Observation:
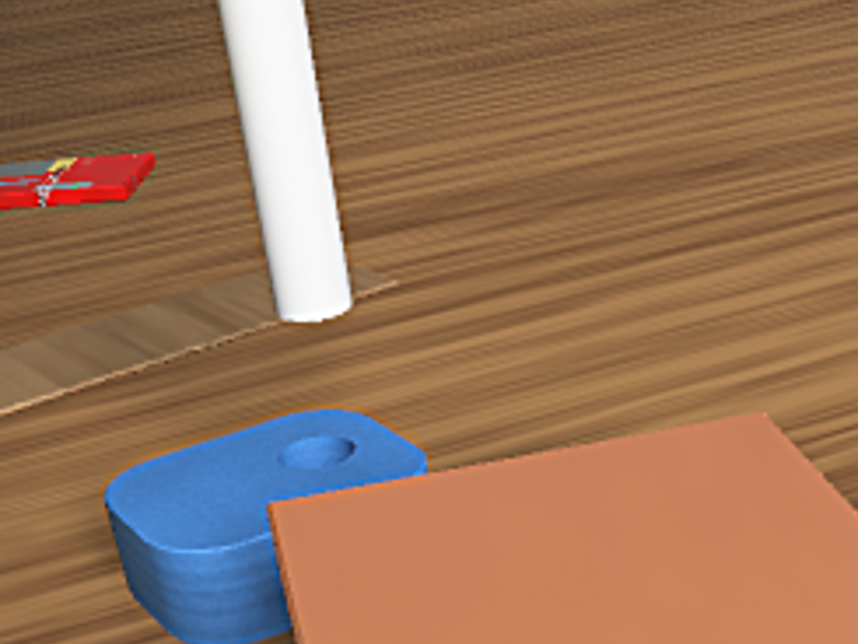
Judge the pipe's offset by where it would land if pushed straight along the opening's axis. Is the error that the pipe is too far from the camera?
No

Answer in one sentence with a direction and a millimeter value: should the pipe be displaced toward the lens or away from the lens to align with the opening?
It should be displaced 2.3 mm away from the lens.

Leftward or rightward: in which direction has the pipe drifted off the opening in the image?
Rightward

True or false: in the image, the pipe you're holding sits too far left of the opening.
False
